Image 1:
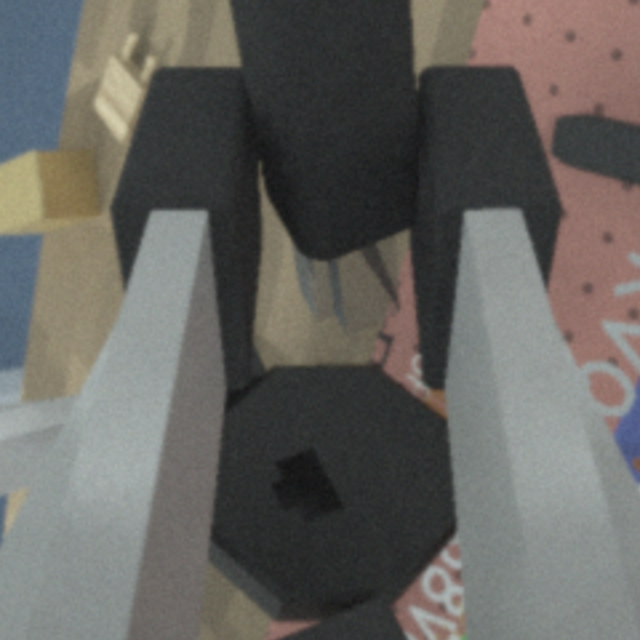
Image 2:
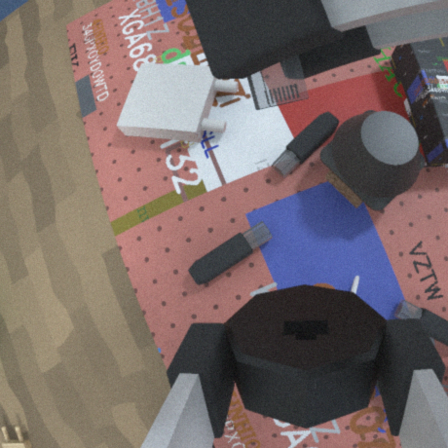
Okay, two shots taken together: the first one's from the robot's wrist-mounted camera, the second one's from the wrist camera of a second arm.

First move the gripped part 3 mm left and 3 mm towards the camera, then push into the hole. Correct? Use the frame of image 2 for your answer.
No. That move goes the wrong way. Swing the gripped part's rear end 10 deg right and 6 deg away from the camera, pivoting on its leading end. Shift the gripped part 3 mm right and 3 mm towards the camera. Then push it straight in.
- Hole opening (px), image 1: [309, 484]
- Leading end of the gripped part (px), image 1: [352, 290]
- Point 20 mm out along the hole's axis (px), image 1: [319, 440]
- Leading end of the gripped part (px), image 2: [283, 103]
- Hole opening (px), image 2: [305, 327]
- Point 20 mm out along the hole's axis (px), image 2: [304, 257]
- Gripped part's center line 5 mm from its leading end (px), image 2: [278, 82]
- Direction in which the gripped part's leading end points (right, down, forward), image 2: [0.23, 0.82, 0.53]
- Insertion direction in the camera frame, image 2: [0.05, 0.89, 0.46]
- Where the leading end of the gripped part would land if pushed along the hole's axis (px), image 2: [293, 322]
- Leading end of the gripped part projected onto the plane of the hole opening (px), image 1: [314, 461]

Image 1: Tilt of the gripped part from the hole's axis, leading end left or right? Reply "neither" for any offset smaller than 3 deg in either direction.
Right

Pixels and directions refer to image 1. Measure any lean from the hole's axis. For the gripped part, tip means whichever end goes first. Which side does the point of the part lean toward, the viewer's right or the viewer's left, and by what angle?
The viewer's right, 11°
